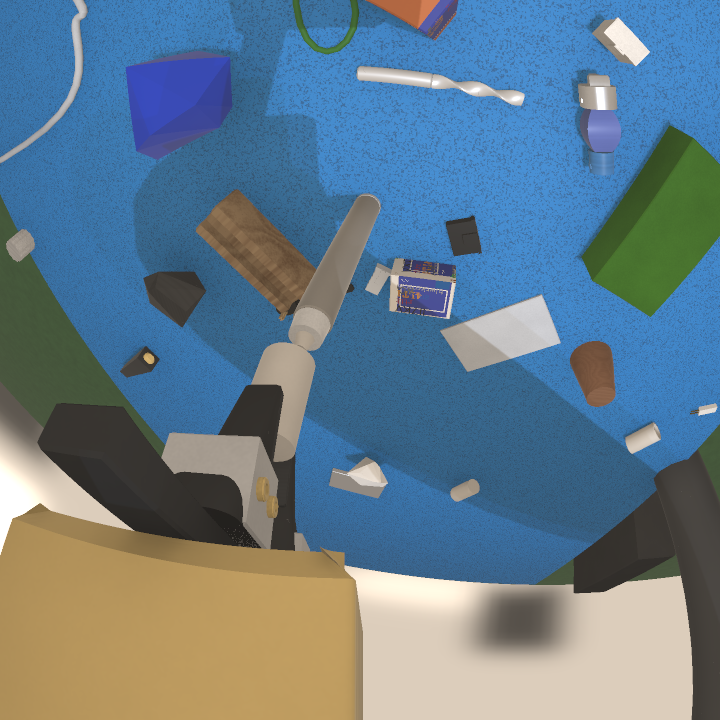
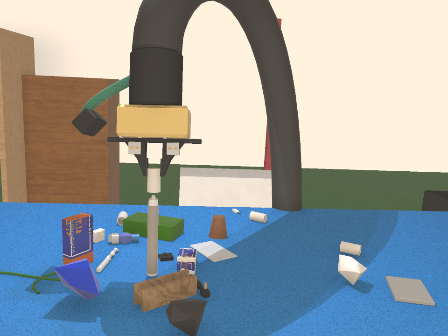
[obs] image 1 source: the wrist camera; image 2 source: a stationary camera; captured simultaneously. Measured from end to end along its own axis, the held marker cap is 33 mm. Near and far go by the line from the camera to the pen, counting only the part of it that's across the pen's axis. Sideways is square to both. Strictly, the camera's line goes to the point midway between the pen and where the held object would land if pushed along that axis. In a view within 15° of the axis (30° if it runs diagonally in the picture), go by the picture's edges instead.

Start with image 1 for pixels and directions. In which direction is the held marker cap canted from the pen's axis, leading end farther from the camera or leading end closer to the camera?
farther
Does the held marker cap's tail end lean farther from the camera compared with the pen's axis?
no
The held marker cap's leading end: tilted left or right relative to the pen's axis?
left
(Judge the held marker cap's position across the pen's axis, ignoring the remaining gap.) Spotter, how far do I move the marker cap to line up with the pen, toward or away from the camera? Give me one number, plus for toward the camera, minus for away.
+1.9 mm
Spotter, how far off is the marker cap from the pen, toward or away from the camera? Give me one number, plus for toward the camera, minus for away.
-1.9 mm
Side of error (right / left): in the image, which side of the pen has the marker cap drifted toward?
Left
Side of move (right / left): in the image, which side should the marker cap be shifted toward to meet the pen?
Right
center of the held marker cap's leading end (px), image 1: (288, 361)
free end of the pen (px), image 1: (299, 349)
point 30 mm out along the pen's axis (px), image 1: (269, 420)
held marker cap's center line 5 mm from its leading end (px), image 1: (285, 372)
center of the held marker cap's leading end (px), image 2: (153, 191)
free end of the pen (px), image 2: (153, 195)
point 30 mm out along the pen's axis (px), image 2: (153, 174)
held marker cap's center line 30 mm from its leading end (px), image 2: (154, 170)
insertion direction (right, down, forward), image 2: [-0.05, 0.98, 0.20]
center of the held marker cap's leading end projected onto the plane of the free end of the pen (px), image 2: (153, 195)
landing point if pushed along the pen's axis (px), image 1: (293, 350)
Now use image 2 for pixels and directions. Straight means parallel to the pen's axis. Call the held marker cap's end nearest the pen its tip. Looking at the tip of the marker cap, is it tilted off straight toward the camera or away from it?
Toward
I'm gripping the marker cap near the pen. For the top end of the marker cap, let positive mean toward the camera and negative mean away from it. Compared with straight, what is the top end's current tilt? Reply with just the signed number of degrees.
-7
